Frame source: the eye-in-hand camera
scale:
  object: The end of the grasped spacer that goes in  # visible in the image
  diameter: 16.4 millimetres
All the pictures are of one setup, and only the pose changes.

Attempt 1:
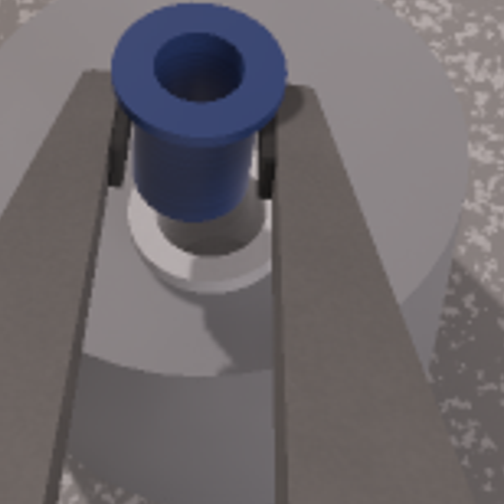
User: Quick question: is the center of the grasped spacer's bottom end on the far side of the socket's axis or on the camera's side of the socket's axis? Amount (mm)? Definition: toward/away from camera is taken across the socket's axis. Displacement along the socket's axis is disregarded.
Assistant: 1.6 mm to the camera's side
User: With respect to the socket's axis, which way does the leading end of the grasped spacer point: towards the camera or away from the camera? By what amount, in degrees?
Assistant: 0 degrees

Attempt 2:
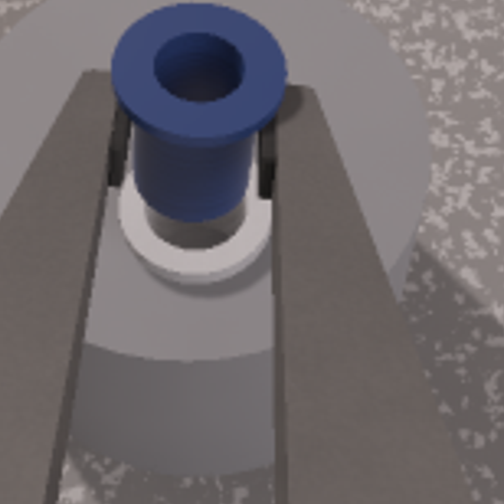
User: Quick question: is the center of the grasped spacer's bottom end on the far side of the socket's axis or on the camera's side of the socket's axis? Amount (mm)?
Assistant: 9.1 mm to the camera's side
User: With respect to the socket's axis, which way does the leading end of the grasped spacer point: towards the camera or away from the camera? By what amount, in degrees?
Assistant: 3 degrees towards

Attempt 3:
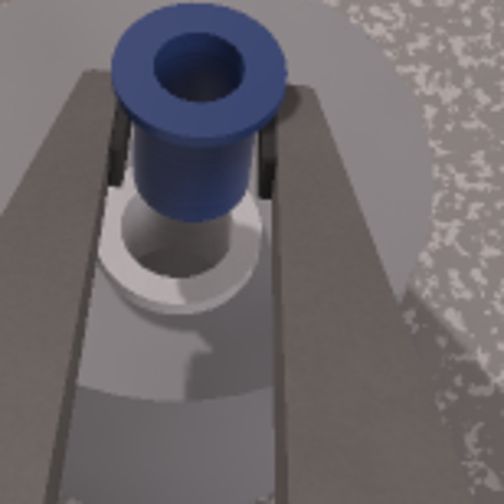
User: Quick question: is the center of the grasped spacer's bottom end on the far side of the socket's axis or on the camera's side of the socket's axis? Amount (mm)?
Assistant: 2.1 mm to the far side
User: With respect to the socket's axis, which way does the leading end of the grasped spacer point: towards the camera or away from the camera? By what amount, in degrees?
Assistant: 3 degrees towards

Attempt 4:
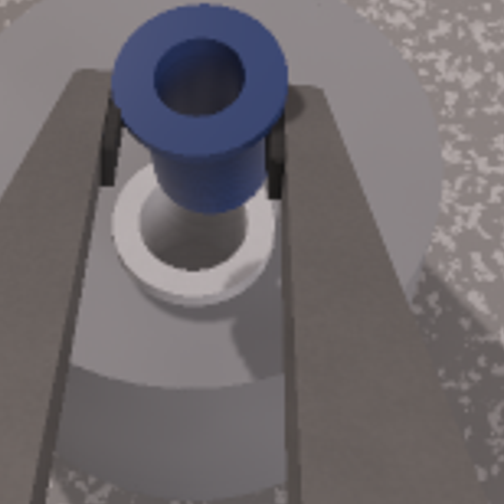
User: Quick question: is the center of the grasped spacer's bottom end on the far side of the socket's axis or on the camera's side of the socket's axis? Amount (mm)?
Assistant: 0.2 mm to the far side
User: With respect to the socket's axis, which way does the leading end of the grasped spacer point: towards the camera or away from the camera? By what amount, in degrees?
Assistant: 5 degrees away

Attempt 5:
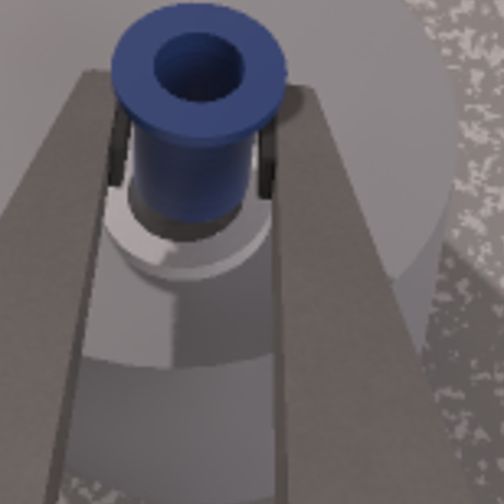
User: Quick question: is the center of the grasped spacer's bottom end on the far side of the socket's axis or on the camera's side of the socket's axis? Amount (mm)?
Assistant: 1.3 mm to the far side
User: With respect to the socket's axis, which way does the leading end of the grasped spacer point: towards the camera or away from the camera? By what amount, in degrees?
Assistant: 1 degree towards
